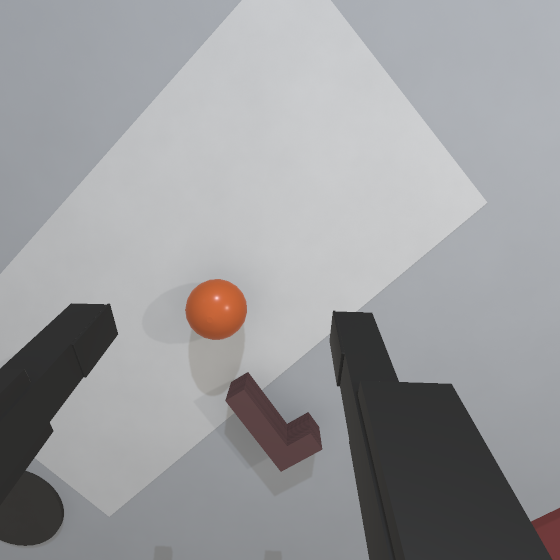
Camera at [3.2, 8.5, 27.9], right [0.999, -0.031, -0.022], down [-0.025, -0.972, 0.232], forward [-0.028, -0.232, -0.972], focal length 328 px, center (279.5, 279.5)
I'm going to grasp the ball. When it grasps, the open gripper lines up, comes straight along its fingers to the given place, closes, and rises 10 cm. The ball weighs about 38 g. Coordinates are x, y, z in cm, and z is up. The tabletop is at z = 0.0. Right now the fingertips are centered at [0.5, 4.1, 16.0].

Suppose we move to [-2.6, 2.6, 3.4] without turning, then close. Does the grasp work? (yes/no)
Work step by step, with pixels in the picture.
Open fingertips: [160, 280] and [269, 283]
Their height above the table: 3.4 cm
Way in: clear.
The fingers overlap it by 1.3 cm from their tips.
They meet a corner or a slope.
That's too steep for friction to hold.
Answer: no

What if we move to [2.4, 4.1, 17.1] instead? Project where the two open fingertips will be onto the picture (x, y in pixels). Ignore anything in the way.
[151, 328] and [389, 336]

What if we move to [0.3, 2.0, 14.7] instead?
[130, 353] and [320, 359]
